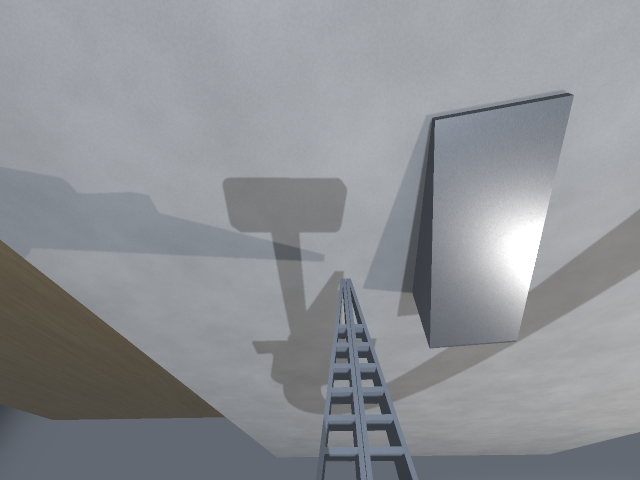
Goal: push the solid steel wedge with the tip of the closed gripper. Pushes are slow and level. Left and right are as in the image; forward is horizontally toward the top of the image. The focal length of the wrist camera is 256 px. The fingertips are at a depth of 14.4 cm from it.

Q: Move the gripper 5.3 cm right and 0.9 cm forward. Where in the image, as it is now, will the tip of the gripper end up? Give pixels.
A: [444, 271]

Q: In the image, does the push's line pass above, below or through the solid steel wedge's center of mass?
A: Through it

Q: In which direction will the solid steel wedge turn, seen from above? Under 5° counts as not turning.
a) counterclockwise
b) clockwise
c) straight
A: c

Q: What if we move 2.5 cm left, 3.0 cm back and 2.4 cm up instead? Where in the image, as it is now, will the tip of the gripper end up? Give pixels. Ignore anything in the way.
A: [302, 347]

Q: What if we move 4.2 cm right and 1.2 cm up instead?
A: [427, 299]

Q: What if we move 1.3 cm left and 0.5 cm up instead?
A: [322, 288]
